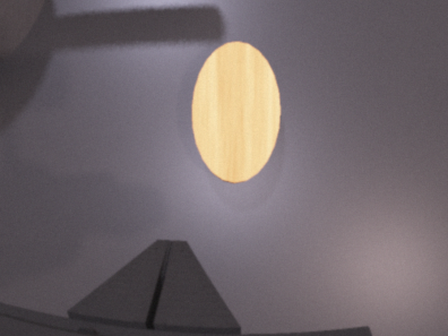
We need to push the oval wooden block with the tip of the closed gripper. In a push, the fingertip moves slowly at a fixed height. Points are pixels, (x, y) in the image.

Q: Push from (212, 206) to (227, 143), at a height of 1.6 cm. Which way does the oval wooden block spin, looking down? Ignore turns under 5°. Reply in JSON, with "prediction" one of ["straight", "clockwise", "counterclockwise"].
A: {"prediction": "straight"}
